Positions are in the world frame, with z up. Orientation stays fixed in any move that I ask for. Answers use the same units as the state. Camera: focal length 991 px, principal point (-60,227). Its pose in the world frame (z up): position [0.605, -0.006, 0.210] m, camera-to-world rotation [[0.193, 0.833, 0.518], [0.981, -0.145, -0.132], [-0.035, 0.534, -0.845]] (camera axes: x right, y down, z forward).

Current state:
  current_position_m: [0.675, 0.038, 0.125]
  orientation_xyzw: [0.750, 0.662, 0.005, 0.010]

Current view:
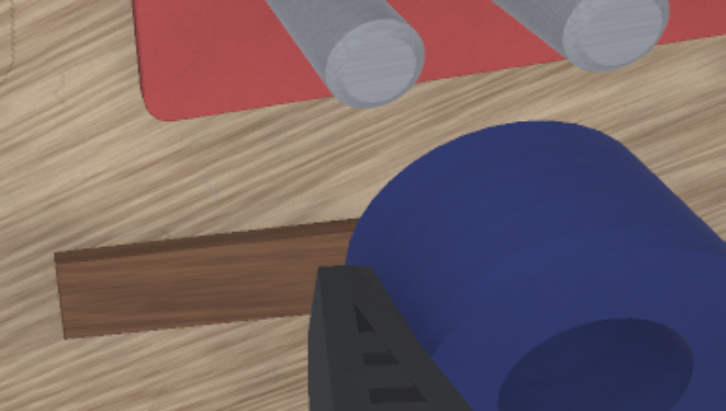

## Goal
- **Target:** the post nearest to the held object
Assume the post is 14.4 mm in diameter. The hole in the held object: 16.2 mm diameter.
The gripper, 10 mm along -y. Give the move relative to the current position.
[0.000, -0.010, 0.000]

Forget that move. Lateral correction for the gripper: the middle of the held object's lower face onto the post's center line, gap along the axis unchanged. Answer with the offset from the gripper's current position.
[0.001, 0.004, 0.000]
